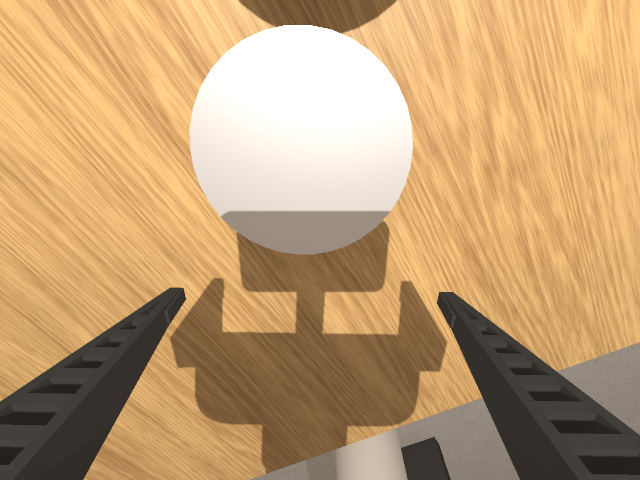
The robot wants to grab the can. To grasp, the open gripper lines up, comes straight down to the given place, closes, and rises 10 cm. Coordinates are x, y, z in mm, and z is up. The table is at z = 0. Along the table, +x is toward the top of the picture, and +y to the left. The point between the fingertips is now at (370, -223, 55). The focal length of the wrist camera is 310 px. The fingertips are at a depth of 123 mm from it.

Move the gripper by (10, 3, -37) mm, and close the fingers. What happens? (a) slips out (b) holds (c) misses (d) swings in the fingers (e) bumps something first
a

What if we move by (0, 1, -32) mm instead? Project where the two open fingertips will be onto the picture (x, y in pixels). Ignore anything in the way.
(209, 254) and (414, 257)

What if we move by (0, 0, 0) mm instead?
(186, 293) and (438, 297)

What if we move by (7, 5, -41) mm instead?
(203, 234) and (402, 237)

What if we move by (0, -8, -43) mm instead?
(232, 245) and (424, 248)
